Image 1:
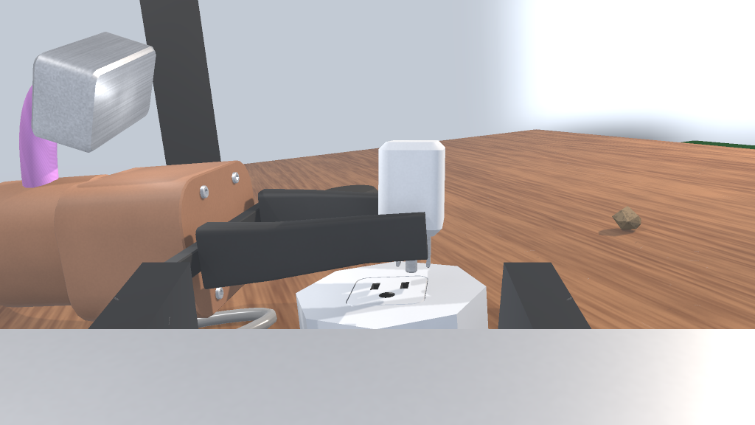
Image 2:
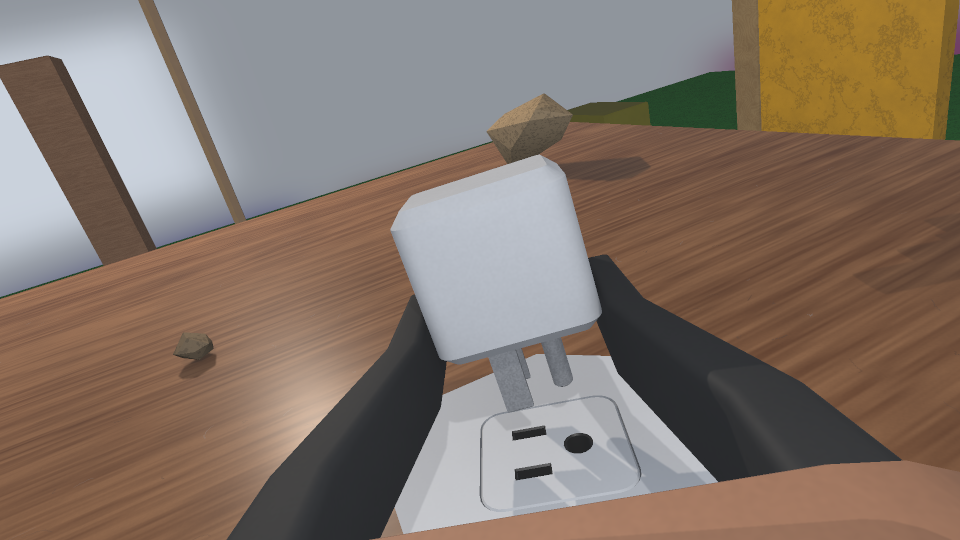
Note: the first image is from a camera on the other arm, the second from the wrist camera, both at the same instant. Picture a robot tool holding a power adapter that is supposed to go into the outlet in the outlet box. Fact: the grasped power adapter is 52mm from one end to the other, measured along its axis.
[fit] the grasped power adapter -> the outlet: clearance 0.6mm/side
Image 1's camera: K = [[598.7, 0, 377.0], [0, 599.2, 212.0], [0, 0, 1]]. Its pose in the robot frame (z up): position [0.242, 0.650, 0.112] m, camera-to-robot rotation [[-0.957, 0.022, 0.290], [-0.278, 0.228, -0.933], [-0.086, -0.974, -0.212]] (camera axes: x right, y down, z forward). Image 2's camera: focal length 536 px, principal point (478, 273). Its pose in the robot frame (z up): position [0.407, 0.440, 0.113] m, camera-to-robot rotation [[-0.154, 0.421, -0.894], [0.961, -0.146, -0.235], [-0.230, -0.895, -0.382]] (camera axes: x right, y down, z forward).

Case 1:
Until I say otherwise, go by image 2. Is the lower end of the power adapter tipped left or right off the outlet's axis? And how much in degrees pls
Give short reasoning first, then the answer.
Lower end at (540, 388)
50 mm back along its center line: (476, 192)
If it were straight, that would be at (495, 190)
The difference has a component of 19.0 px left
At about 4.78 px/mm, that's 19.0 / 4.78 = 4.0 mm
Its back end leans asin(4.0 / 50) = 5° that way, so its lower end points right
So: Right, 5 degrees
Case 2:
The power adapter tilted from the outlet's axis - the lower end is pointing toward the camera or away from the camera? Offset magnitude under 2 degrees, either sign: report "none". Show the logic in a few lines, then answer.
If it were straight, the power adapter would be seen about 54° from end-on
It's seen about 59° from end-on
Its back end leans 59 - 54 = 5° away from the camera, so its lower end points toward the camera
So: Toward
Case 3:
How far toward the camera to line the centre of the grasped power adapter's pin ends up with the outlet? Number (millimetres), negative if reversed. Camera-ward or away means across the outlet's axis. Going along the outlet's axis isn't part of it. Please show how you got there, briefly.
Image 2: lower end at (540, 388), outlet at (553, 447)
Image 1: lower end at (412, 268), outlet at (388, 289)
Let g be the gap along the axis, d the offset away from image 2's camera, and s the offset to the right in image 2
s ≈ 0.2 mm
In image 2 it looks 13.8 mm out along the axis: 0.75 g + 0.66 d = 13.8
In image 1 it looks 10.6 mm across the axis (right is positive): 0.99 d - 0.11 s = 10.6
Solving: g = 9.0 mm, d = 10.7 mm
So: 10.7
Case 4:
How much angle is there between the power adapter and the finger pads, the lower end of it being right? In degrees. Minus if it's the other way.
5
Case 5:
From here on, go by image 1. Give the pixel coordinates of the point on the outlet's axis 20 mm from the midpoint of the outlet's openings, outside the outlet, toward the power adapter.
(384, 244)
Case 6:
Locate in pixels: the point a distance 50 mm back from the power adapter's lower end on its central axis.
(413, 146)
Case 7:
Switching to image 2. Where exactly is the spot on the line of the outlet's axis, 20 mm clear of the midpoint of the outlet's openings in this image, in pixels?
(536, 375)
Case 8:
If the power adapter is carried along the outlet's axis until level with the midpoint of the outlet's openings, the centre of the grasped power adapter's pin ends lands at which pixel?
(547, 417)
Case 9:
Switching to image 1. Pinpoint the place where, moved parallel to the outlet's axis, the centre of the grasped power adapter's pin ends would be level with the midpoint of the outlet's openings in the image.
(414, 288)
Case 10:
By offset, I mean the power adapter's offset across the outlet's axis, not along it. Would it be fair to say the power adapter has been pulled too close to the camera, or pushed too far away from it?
pulled
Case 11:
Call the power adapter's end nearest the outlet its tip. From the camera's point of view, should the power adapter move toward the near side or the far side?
Toward the far side.
